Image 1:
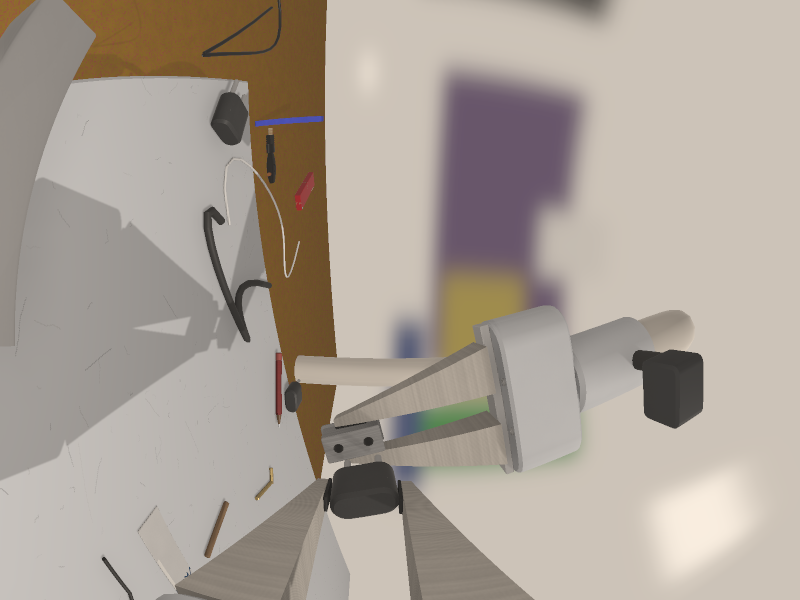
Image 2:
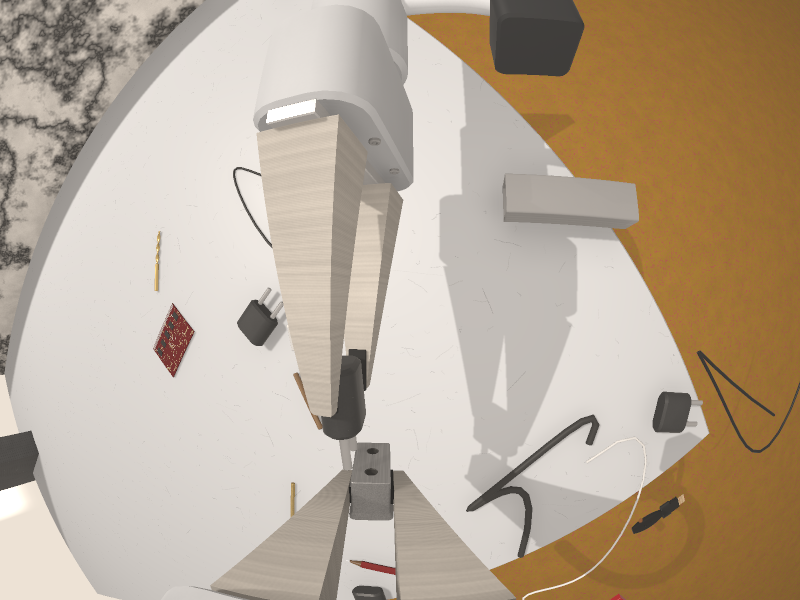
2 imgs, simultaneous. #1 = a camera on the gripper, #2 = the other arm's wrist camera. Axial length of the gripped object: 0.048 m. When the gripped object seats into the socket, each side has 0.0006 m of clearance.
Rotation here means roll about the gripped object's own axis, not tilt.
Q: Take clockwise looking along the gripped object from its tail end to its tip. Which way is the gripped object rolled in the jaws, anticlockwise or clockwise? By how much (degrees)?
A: Anticlockwise, 11.8 degrees
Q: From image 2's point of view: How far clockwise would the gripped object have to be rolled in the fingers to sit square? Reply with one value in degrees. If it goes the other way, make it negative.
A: 11.8
